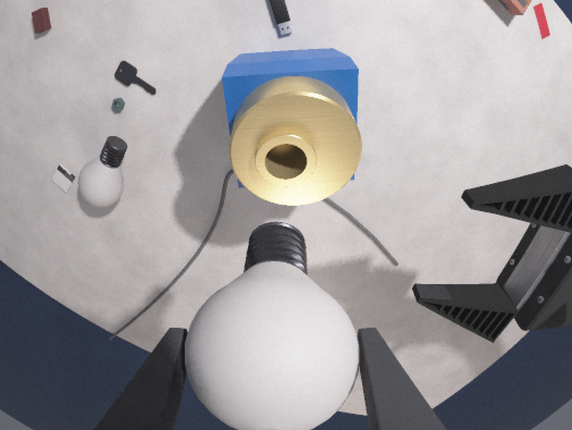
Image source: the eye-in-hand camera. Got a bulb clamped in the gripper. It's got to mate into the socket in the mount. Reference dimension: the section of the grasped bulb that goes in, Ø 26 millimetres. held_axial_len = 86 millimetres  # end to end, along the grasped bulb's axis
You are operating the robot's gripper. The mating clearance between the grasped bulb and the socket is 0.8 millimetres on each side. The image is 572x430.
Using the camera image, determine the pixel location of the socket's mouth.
[285, 162]

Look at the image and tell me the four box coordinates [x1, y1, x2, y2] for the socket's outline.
[264, 143, 307, 179]

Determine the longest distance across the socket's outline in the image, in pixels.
42

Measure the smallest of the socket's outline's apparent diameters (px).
35

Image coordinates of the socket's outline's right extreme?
[307, 161]

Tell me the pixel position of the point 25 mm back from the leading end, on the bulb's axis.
[275, 283]

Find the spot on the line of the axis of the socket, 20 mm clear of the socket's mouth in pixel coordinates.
[287, 180]

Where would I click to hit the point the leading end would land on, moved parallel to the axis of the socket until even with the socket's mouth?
[275, 150]

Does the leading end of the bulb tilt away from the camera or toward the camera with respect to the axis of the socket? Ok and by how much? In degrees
7° away

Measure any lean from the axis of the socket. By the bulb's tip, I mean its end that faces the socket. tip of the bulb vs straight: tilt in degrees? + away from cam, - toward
+7°

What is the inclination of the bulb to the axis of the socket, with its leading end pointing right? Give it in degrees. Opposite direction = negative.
+2

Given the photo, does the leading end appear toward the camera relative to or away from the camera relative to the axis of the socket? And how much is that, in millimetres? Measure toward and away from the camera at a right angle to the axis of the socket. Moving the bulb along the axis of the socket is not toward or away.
9.2 mm toward
